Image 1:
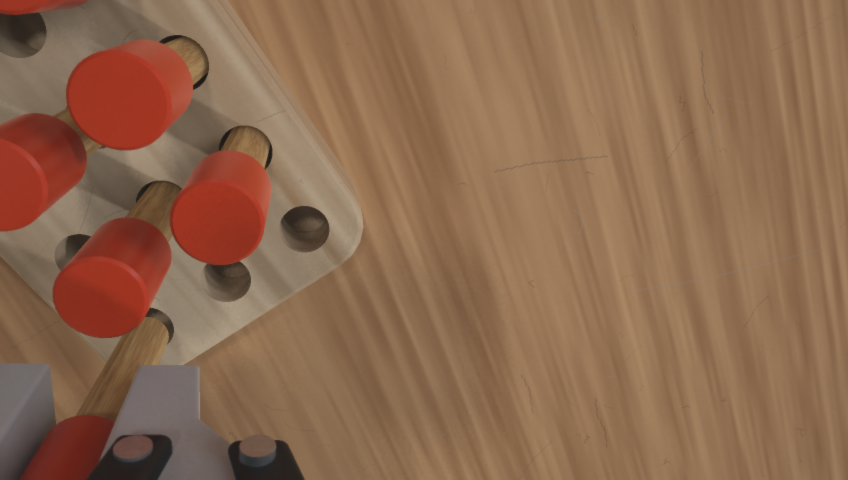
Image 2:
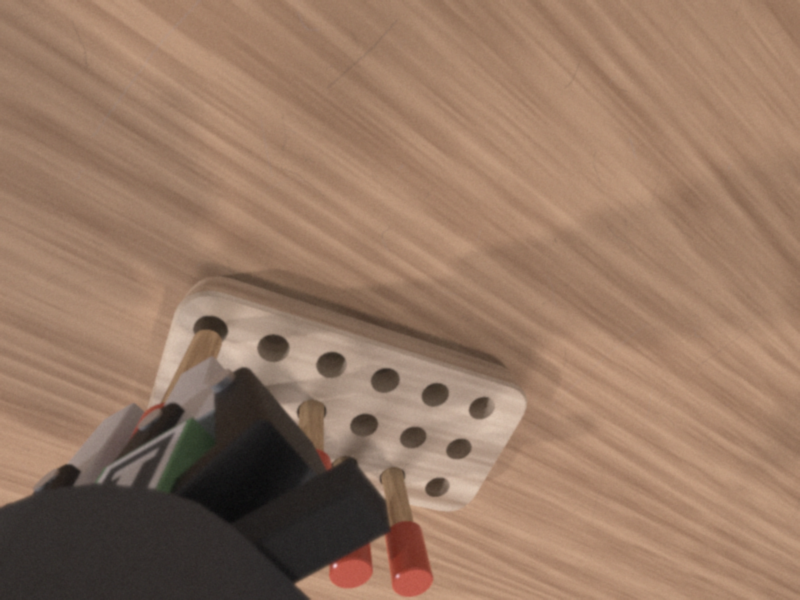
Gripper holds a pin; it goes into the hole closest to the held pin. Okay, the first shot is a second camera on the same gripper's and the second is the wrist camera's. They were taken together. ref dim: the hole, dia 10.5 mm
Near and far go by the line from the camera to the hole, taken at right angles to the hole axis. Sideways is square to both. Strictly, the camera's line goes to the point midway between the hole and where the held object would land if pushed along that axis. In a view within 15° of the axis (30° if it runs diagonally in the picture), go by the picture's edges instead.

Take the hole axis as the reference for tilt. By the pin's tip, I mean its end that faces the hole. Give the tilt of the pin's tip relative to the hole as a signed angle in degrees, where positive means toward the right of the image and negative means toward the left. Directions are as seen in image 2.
-1.7°

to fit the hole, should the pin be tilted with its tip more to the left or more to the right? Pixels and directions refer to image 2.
right

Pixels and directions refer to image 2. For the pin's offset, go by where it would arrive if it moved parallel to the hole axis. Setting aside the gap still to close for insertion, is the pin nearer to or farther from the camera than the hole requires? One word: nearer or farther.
farther

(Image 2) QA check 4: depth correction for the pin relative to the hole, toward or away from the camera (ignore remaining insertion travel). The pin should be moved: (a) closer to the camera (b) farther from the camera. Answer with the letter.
a

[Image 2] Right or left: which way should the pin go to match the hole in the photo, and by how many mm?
Left, 0.6 mm

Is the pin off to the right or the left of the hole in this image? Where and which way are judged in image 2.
The right
